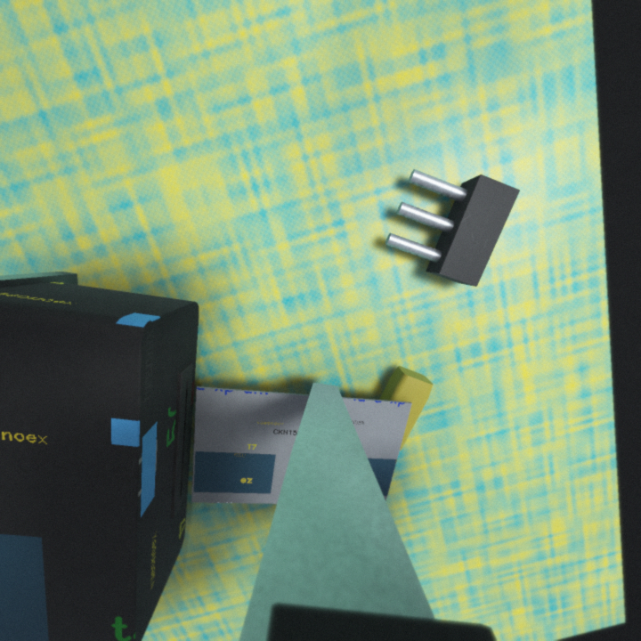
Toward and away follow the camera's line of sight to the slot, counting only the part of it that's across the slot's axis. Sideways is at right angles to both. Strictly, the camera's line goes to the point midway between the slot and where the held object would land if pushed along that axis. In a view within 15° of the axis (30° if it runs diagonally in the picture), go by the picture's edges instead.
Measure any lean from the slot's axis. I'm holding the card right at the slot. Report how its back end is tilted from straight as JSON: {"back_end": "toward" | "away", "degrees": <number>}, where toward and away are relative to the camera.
{"back_end": "away", "degrees": 4}
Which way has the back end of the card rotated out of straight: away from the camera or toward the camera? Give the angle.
Away from the camera, 4°
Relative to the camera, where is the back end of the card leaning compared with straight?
Away from the camera
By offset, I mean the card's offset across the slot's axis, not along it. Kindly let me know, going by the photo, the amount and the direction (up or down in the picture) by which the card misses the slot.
Down, 1.9 mm
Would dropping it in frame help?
No
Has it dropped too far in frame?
Yes
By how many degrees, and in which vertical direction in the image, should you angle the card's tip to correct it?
3° up
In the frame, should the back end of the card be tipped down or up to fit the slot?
down
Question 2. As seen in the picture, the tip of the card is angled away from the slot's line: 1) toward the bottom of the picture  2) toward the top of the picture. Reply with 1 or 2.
1
